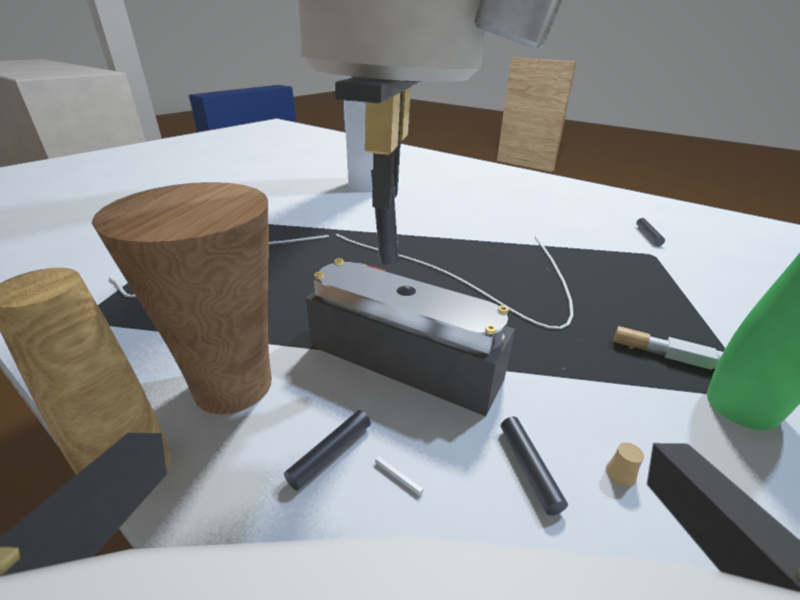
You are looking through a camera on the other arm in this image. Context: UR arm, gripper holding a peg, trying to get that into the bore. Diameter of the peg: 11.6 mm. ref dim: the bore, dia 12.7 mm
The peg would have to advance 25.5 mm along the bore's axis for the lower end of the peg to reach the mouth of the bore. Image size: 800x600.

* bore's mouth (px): (406, 290)
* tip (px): (389, 259)
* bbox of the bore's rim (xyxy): [396, 285, 416, 296]
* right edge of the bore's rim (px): (416, 290)
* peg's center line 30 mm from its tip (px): (385, 212)
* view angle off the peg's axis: 60°
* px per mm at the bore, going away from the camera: 0.8
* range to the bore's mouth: 27.2 cm
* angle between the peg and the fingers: 8°
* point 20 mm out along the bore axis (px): (406, 262)
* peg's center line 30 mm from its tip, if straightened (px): (389, 210)
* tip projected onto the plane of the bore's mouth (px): (389, 296)
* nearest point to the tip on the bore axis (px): (407, 254)
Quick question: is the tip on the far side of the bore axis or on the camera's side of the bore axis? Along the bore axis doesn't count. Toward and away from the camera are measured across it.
camera's side
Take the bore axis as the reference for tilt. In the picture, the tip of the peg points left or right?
right
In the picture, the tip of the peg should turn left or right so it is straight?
left
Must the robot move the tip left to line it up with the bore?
no
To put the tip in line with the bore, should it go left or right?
right
